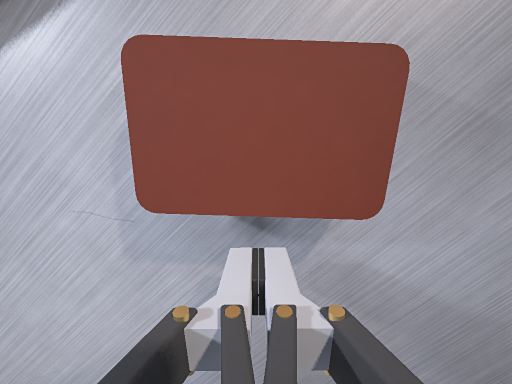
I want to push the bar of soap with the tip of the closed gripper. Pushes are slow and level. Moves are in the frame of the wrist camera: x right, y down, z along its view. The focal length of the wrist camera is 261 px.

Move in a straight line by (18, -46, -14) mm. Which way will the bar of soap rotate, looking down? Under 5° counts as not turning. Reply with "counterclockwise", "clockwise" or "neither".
counterclockwise

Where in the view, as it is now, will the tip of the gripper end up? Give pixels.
(303, 156)

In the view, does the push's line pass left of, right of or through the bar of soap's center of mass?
Right of it
